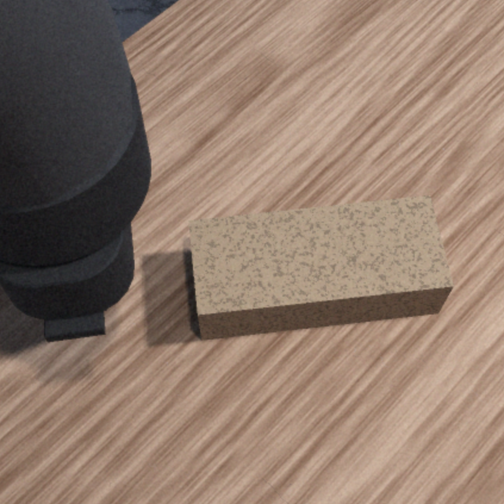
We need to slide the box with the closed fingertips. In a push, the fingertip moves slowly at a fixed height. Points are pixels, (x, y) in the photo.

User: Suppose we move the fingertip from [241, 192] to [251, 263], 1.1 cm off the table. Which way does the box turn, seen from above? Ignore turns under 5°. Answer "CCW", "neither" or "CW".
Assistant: CCW
